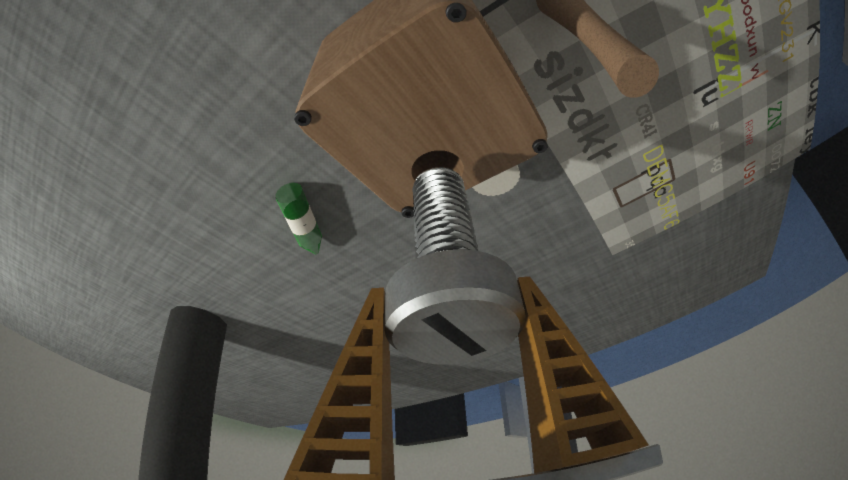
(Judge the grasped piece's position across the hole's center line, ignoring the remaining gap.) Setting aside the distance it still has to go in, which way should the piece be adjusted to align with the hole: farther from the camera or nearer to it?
Farther

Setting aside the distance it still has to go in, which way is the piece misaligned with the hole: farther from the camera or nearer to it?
Nearer

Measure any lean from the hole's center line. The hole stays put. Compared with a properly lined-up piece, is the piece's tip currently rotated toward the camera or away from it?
The tip is rotated 6° away from the camera.
